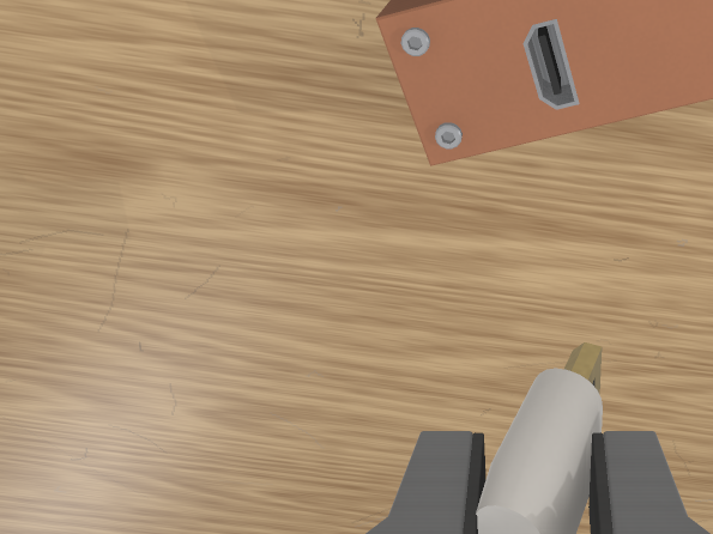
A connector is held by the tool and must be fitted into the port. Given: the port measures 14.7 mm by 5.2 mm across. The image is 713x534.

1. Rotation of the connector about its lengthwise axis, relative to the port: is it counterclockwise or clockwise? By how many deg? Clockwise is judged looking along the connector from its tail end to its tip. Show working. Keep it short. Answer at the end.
Across its tip, its midline runs from (572, 374) to (600, 382)
Matched to the port, that would run from (572, 377) to (600, 379)
So it's rolled about 15° clockwise
Answer: clockwise, 15°
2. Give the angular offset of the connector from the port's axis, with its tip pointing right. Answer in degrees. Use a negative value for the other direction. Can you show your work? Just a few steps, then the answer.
Tip at (586, 378)
20 mm back along its center line: (540, 486)
If it were straight, that would be at (595, 498)
The difference has a component of 53.9 px left
At about 7.9 px/mm, that's 53.9 / 7.9 = 6.8 mm
Its tail end leans asin(6.8 / 20) = 20° that way, so its tip points right
Answer: 20
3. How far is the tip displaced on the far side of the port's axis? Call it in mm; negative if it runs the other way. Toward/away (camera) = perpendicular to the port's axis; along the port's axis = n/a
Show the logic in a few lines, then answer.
Tip at (586, 378), port at (549, 67)
Gap along the axis ≈ 32.0 mm
Pushed straight in, it lands at (577, 254)
Its miss has a component of 188.1 px away from the camera
Scale that way ≈ 4.8 px/mm
Offset = 188.1 / 4.8 = 39.2 mm
Answer: 39.2
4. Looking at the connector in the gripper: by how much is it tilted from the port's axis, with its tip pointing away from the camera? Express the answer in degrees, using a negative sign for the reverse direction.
3
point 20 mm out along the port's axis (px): (550, 113)
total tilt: 20°
